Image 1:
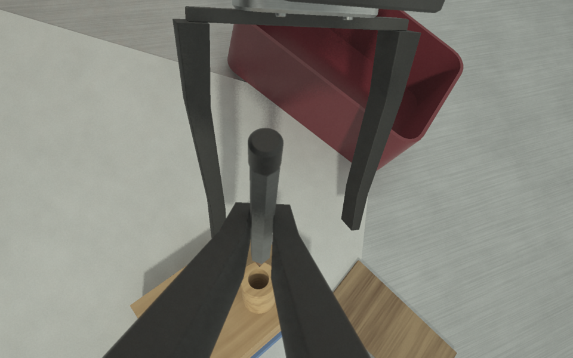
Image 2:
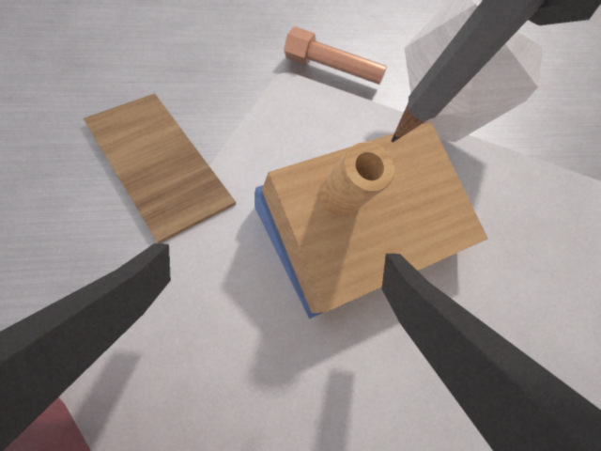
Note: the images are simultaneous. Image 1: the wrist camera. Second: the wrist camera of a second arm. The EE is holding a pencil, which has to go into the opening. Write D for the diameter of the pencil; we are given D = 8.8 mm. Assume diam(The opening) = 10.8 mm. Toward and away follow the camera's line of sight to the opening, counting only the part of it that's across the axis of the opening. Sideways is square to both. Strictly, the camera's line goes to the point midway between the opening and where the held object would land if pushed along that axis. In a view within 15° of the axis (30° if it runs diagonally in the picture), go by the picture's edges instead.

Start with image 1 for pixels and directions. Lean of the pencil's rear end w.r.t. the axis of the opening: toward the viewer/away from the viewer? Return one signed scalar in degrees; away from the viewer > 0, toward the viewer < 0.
-4
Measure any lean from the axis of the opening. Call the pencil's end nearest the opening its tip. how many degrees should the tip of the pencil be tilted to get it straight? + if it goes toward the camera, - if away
+4°
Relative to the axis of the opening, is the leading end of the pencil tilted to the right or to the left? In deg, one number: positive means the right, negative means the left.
-1
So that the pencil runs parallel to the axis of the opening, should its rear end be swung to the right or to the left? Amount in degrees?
Left, 1°
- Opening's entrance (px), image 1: (258,279)
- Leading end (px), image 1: (259,265)
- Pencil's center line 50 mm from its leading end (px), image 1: (261,225)
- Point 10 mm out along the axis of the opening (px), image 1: (258,272)
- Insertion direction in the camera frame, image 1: [-0.05, 0.55, 0.84]
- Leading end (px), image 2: (392,141)
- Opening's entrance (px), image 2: (369,166)
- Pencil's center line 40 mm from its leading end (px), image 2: (480,38)
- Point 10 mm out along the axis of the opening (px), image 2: (382,154)
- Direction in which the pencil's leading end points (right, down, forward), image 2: [-0.21, 0.31, 0.93]
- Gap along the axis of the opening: 18.7 mm
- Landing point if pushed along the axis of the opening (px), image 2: (367,165)
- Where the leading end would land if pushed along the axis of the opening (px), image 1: (260,279)
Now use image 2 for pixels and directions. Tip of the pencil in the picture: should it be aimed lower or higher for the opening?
higher
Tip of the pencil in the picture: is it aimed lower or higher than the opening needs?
lower
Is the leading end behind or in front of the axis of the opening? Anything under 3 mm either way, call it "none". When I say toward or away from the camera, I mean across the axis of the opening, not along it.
none
